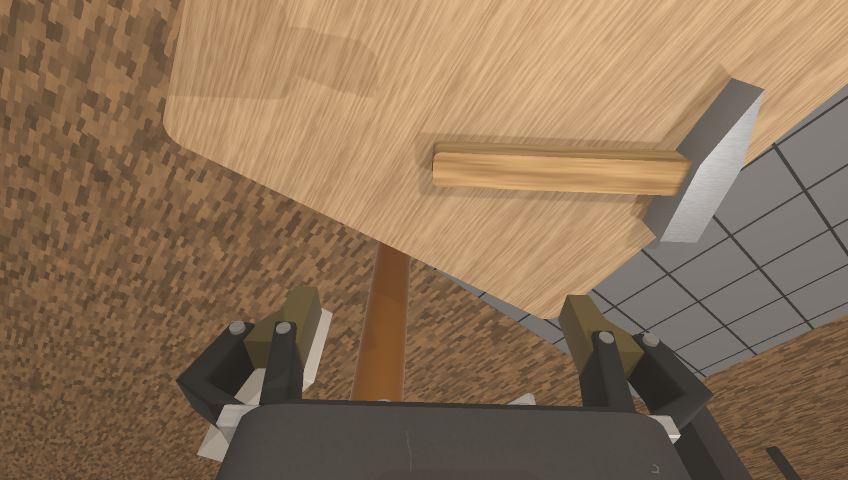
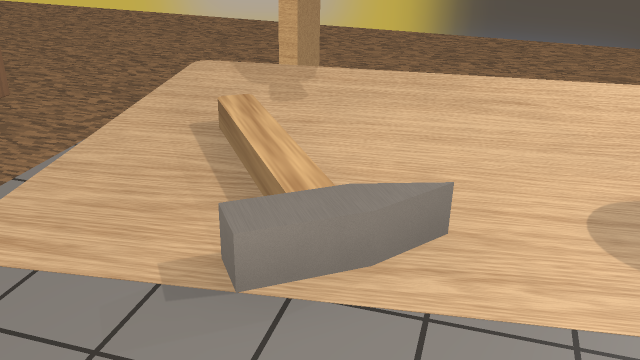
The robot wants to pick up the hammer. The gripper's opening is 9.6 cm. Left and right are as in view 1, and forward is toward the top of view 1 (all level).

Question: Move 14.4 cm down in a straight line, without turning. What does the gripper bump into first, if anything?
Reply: The hammer
